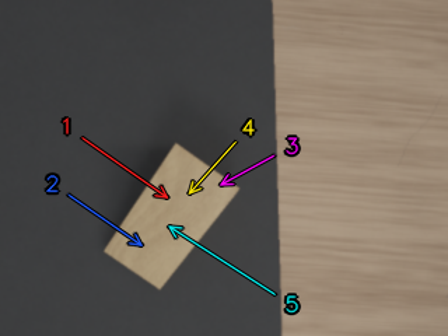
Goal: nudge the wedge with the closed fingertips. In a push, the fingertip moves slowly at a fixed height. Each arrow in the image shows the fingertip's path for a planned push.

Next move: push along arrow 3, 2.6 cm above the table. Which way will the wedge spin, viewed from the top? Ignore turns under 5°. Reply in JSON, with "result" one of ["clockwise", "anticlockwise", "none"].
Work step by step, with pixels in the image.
The push goes from (274, 155) to (221, 184).
In the image, it goes mostly left.
The center of mass is at (177, 206).
The push's line passes through the center of mass.
Pushing left, through the center of mass, slides it with almost no turn.
Answer: {"result": "none"}
